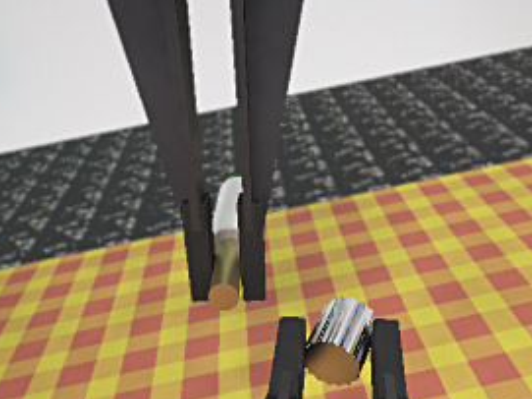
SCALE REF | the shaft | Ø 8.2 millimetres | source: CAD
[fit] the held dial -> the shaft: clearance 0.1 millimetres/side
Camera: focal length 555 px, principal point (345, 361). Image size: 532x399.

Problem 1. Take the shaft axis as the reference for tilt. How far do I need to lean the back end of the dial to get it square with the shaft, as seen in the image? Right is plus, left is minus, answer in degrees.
23°
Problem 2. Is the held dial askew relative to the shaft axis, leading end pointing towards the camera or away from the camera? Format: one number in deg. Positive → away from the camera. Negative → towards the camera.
-13
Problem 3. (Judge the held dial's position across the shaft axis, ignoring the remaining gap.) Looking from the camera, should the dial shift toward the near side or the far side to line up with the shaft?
Near side
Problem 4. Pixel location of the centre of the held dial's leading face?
(350, 320)
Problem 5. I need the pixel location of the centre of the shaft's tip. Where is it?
(223, 297)
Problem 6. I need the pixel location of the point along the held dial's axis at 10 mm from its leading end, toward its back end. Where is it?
(339, 344)
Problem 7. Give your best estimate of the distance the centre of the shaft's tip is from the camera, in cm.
15.7 cm
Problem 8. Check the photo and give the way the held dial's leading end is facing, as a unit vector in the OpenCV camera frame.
[0.29, -0.69, 0.66]
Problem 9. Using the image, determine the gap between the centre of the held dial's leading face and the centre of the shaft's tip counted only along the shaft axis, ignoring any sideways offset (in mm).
5.4
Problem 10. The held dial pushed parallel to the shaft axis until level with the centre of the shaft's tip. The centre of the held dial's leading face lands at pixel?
(347, 311)
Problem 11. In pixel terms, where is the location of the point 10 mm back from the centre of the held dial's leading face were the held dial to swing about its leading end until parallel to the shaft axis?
(354, 339)
